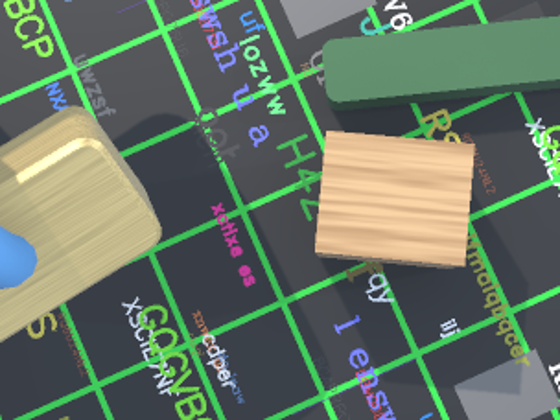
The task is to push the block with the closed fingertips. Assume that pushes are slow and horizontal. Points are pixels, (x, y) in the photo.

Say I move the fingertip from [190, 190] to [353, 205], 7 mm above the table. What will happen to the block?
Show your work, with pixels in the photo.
In the photo, it goes mostly right.
The center of mass is at [391, 204]. Projected to the push's height, it's at [388, 208].
The push's line passes through the center of mass.
Pushing right, through the center of mass, slides it with almost no turn.
Answer: It slides along with almost no turn.
